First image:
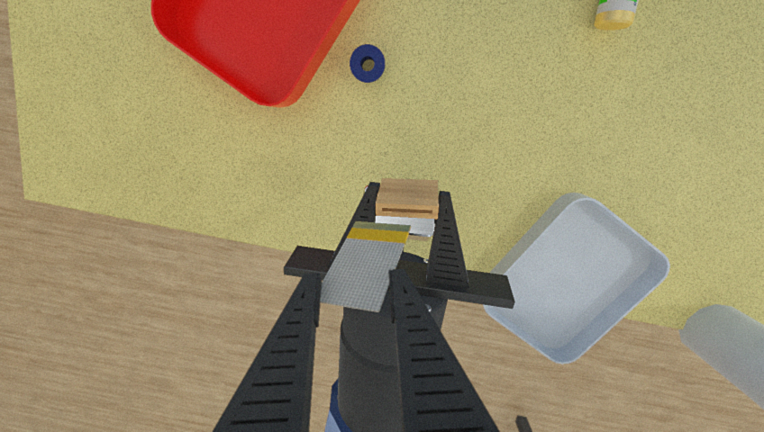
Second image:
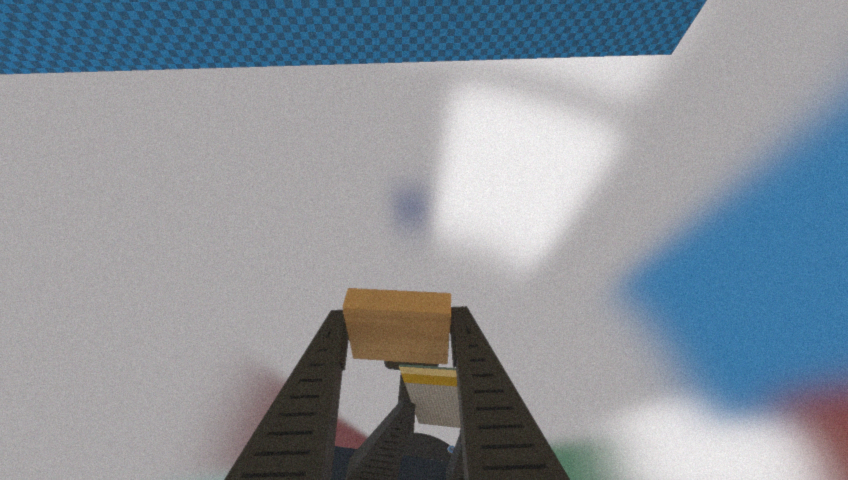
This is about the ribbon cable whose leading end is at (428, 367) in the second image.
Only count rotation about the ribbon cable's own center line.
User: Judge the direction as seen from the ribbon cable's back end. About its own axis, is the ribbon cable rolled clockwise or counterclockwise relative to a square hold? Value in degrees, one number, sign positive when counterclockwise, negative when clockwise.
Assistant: 10
